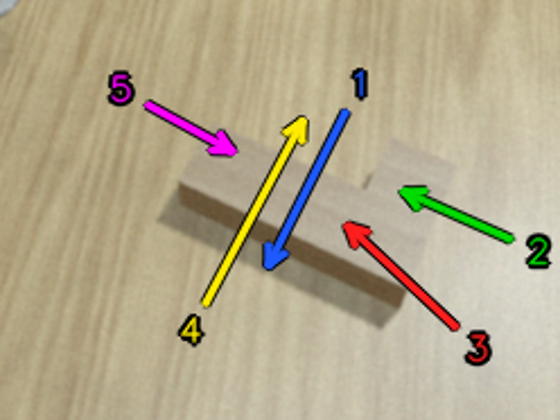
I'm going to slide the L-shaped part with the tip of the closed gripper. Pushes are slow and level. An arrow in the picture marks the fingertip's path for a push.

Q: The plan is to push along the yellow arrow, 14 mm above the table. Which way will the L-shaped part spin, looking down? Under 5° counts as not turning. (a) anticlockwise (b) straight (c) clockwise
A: c
